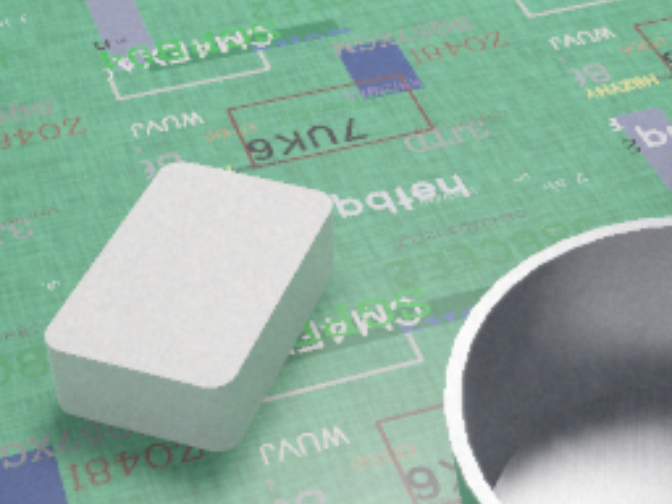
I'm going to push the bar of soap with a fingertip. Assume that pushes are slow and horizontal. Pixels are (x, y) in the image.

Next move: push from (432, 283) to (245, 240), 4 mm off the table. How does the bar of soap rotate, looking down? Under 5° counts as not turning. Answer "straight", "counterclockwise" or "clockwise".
counterclockwise
